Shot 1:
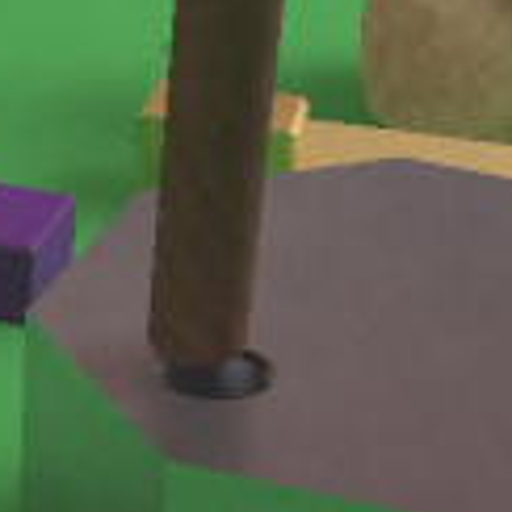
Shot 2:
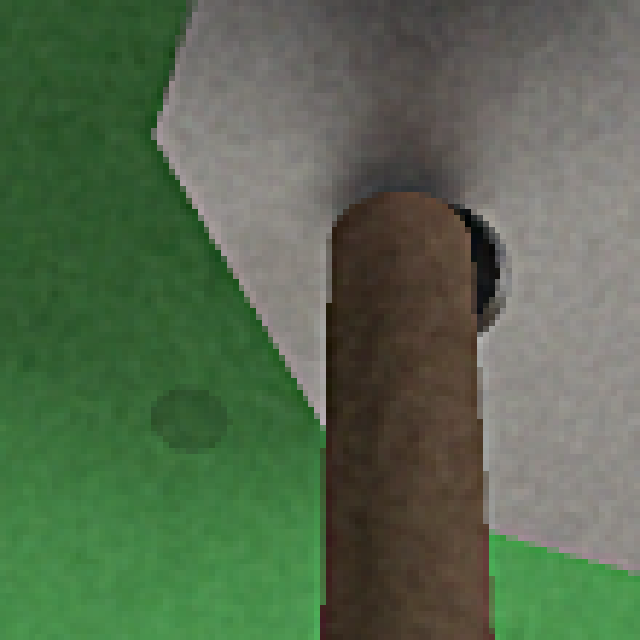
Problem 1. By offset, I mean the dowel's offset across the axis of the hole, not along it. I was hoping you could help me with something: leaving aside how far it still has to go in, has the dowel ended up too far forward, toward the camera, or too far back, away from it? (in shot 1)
back
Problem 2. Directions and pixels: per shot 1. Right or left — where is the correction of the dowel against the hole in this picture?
Right
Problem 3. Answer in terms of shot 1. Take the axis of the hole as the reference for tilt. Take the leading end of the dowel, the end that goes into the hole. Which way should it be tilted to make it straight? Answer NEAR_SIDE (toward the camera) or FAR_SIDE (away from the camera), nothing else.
NEAR_SIDE
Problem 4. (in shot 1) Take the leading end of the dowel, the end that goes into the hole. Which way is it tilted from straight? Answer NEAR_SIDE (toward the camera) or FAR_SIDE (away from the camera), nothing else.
FAR_SIDE
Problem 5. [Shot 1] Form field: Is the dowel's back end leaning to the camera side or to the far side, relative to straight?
The back end leans 11° to the camera side.
